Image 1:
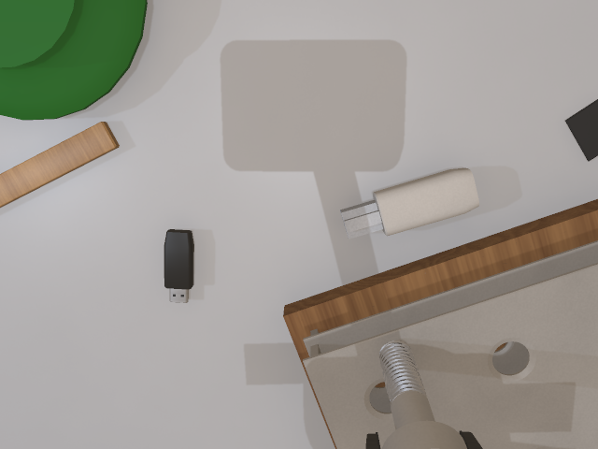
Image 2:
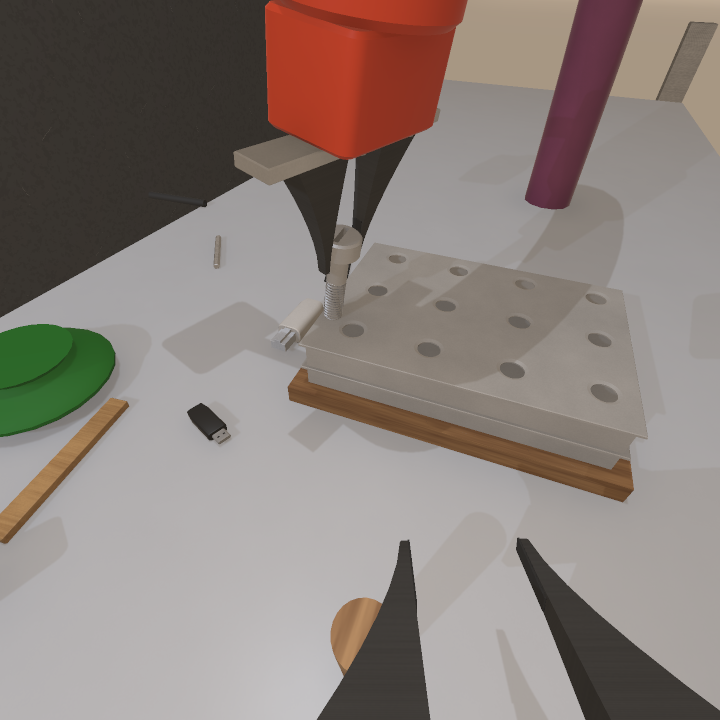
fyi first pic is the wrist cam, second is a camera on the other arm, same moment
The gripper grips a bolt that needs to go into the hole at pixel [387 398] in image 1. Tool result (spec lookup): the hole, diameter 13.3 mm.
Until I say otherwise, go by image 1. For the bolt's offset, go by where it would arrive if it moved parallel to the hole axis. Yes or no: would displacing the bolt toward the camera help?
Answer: No

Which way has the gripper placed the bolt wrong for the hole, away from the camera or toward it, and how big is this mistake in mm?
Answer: Toward the camera, 17 mm.

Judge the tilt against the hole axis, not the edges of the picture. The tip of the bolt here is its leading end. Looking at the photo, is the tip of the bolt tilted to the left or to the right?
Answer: To the right.

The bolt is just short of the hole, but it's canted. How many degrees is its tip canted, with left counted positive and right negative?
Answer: -3°

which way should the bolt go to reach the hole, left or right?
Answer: left

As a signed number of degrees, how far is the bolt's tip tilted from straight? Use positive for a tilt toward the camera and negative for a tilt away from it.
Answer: +8°

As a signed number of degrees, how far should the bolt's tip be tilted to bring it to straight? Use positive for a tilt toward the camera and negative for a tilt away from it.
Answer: -8°
